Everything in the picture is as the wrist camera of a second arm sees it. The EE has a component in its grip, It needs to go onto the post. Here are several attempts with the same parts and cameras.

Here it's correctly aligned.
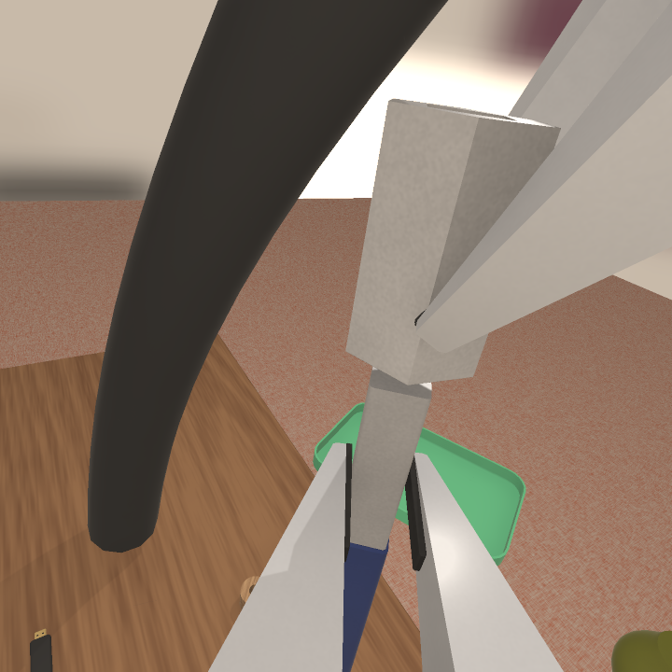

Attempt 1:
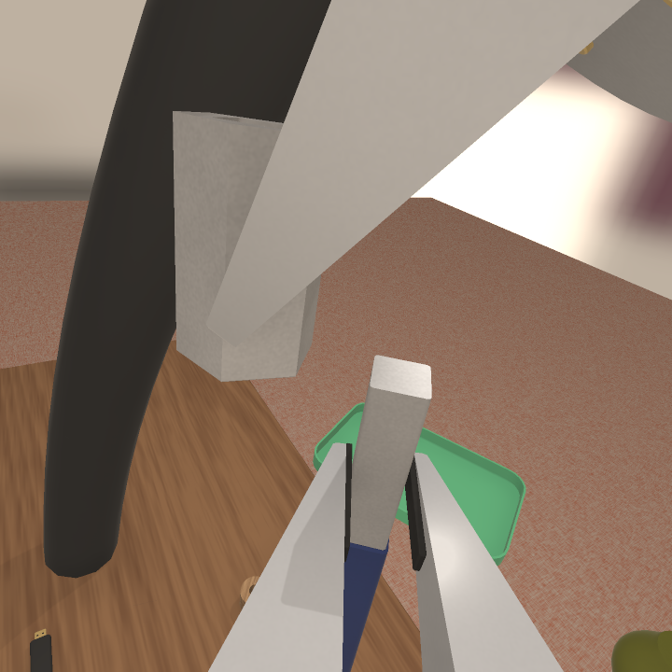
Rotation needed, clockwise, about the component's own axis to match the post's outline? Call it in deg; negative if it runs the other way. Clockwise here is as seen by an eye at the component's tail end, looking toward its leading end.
-1
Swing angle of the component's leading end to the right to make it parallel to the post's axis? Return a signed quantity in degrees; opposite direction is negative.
1
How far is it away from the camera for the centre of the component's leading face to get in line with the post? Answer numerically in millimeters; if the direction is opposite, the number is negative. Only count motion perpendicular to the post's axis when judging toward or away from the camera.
-0.4
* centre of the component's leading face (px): [247, 348]

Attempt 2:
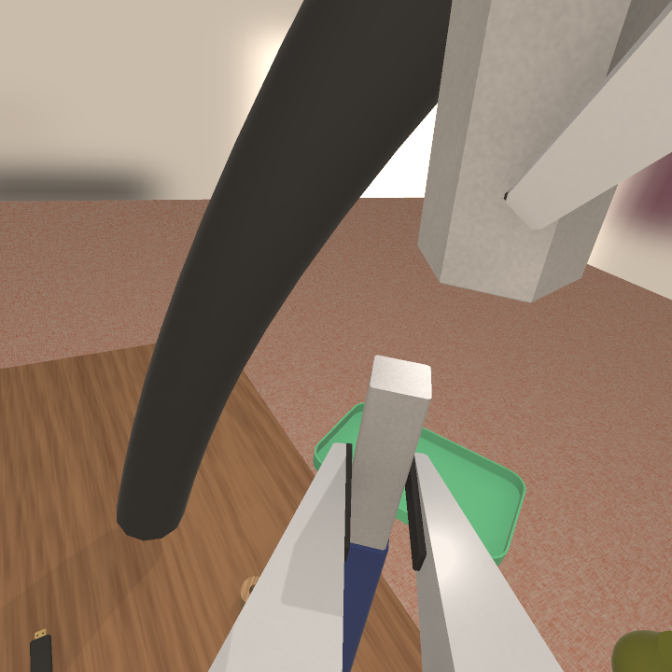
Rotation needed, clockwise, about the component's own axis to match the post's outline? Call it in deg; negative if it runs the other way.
16
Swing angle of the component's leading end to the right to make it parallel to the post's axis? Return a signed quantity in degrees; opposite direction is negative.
-4
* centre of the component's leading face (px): [494, 262]

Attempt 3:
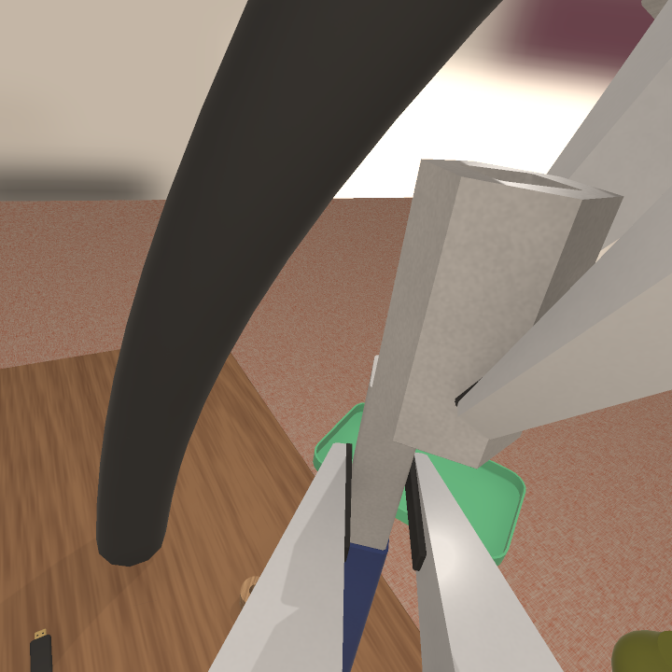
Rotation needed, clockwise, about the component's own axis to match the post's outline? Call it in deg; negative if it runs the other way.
20
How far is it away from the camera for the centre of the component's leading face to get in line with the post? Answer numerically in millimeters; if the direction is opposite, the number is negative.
9.6
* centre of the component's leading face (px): [442, 414]

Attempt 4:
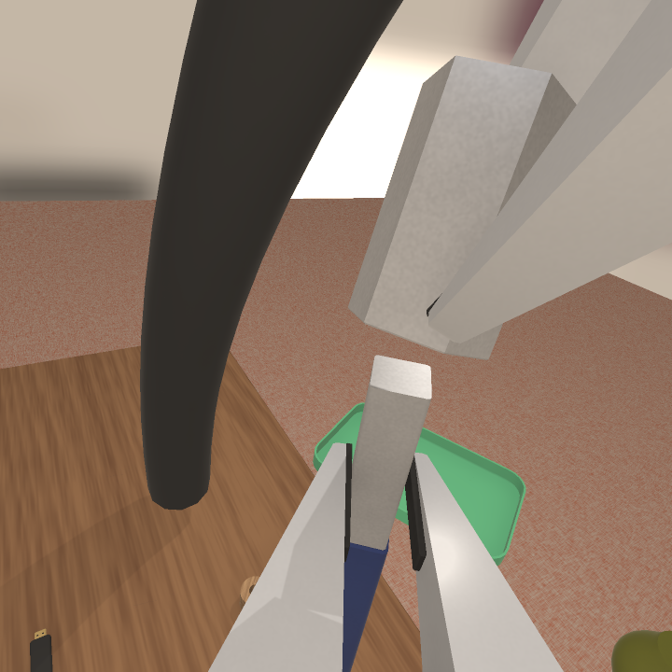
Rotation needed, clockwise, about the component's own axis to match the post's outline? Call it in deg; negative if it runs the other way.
15
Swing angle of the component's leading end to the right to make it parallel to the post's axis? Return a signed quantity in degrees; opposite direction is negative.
6
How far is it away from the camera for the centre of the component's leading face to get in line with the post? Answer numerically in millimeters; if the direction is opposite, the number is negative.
4.2
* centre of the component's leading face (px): [414, 333]

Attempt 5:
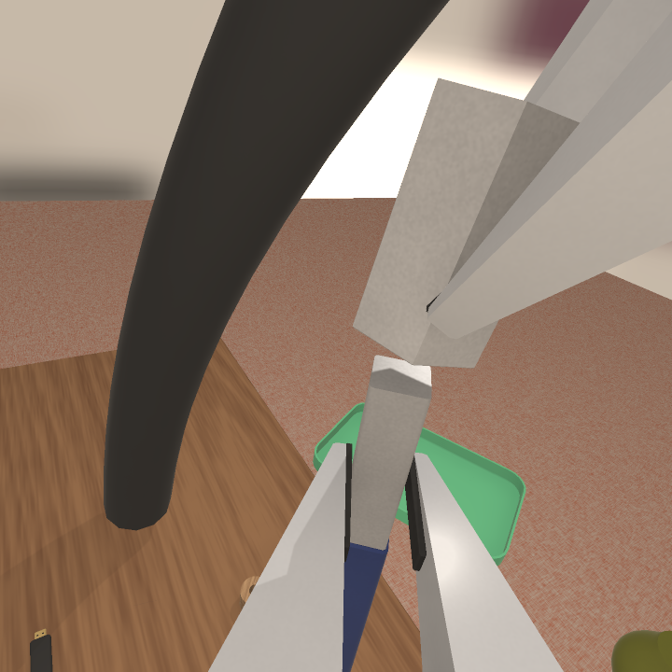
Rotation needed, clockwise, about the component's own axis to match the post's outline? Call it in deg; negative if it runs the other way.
-1
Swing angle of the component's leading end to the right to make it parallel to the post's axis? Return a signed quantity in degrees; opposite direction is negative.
8
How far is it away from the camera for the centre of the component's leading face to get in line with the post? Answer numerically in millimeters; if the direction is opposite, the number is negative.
-2.0
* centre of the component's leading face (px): [413, 332]

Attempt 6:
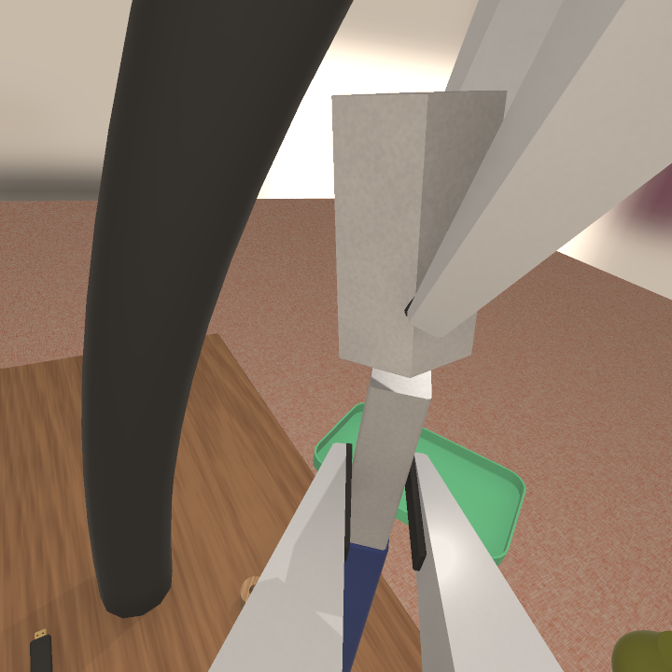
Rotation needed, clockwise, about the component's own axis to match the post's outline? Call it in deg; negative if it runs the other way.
9
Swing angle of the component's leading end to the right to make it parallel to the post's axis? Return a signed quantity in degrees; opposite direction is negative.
-9
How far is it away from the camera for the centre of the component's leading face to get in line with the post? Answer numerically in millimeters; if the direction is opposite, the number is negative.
1.4
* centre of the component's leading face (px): [400, 339]
